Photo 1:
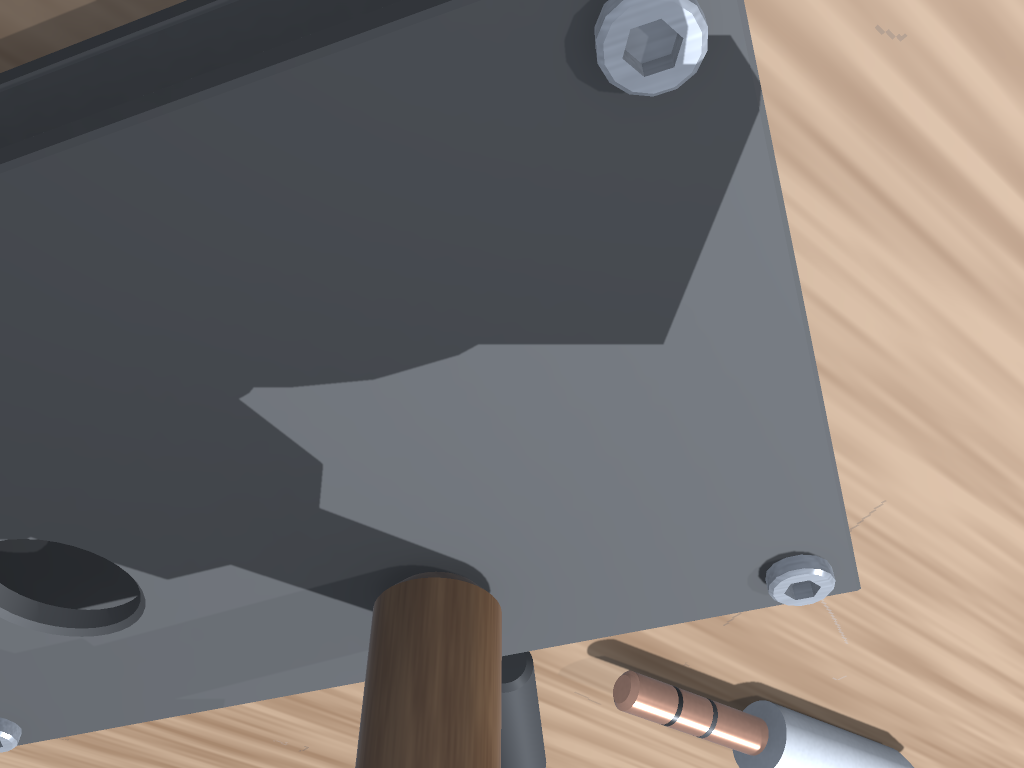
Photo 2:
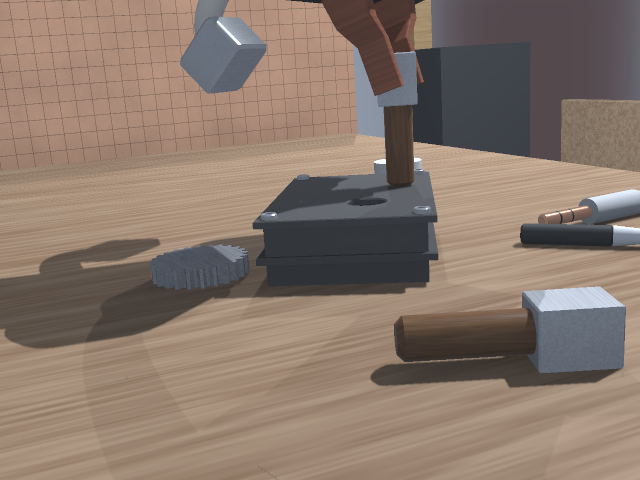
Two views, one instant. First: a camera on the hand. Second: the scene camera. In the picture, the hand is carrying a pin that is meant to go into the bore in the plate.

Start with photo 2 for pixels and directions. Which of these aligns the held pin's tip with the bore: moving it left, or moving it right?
Left
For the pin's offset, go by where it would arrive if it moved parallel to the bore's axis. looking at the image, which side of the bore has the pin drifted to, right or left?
right
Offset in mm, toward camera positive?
-35 mm
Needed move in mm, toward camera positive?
35 mm
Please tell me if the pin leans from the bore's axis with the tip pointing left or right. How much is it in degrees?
0°
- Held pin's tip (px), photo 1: (438,596)
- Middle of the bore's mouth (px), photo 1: (54,591)
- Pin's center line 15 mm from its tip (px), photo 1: (430,741)
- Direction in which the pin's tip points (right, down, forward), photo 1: [0.00, -0.71, 0.70]
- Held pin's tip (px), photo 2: (400,185)
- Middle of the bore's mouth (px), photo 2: (366,201)
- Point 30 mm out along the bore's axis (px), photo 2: (362,128)
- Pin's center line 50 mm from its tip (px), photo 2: (396,73)
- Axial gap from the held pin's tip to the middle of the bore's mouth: 0 mm
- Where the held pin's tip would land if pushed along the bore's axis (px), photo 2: (400,185)
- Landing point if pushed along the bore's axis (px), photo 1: (438,595)
